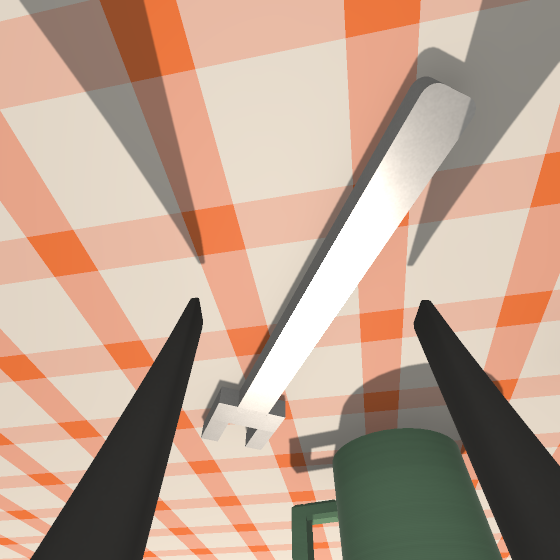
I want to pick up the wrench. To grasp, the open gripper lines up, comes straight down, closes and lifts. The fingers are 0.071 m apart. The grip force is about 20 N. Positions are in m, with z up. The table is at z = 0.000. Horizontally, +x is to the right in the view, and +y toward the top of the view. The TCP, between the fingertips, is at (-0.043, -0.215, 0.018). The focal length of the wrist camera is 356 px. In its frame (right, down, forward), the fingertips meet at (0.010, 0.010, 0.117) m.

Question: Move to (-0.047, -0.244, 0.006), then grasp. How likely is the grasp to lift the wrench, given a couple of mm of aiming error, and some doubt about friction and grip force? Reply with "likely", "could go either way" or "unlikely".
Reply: could go either way

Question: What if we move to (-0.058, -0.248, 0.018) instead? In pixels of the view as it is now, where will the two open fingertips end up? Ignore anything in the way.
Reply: (174, 371) and (358, 373)

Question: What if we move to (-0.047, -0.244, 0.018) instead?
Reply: (203, 366) and (390, 368)
